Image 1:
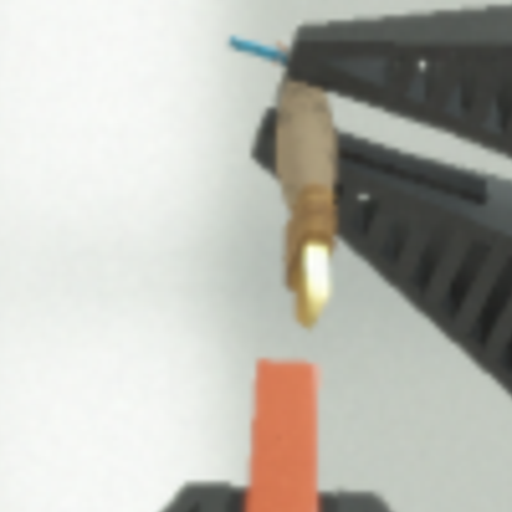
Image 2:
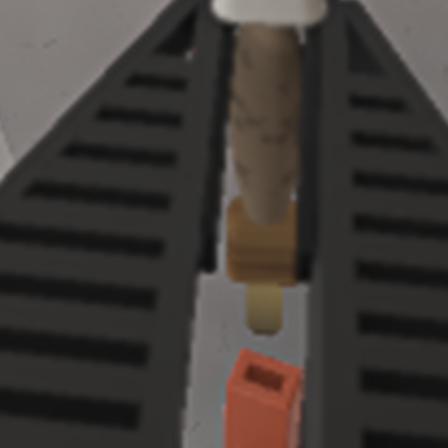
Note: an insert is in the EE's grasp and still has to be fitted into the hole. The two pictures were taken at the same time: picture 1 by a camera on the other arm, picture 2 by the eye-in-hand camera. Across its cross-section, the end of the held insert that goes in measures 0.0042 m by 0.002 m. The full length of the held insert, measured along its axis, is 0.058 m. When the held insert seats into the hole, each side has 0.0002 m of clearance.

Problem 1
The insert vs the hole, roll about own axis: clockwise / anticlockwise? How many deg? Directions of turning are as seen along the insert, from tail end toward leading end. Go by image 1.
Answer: Unclear from this view: probably between 1° clockwise and 28° anticlockwise. A closer look or another angle would help.
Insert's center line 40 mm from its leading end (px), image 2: [268, 65]

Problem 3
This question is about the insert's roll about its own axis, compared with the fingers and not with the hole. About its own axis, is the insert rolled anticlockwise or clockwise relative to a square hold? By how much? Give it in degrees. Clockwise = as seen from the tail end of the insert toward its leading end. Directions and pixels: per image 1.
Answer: Hard to tell from this view: somewhere between 5° clockwise and 24° anticlockwise. I'd look again from closer, or from another side.
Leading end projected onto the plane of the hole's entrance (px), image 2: [260, 394]
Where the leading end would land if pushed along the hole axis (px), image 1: [310, 395]

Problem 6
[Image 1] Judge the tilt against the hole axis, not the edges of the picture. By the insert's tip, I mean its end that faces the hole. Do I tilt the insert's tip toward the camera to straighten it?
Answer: Yes.

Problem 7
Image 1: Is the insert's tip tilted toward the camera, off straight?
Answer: No.
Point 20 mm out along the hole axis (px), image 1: [289, 272]
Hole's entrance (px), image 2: [265, 376]

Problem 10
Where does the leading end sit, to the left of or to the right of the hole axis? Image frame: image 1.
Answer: Right

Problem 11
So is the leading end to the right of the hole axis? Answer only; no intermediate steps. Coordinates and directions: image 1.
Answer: Yes

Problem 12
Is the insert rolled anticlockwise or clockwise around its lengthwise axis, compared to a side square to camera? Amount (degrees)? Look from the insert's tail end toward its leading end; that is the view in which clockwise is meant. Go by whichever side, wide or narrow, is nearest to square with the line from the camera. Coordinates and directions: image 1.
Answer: Can't tell exactly from this view: somewhere between 4° clockwise and 32° anticlockwise. A closer look or another angle would help.
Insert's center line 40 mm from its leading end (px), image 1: [305, 117]

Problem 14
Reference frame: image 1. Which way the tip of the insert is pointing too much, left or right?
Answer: It points too much to the right.

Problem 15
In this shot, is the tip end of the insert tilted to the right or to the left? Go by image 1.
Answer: It's tilted to the right.
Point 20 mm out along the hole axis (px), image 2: [272, 267]
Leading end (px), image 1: [311, 322]
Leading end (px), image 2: [264, 332]
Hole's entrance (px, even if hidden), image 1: [285, 392]
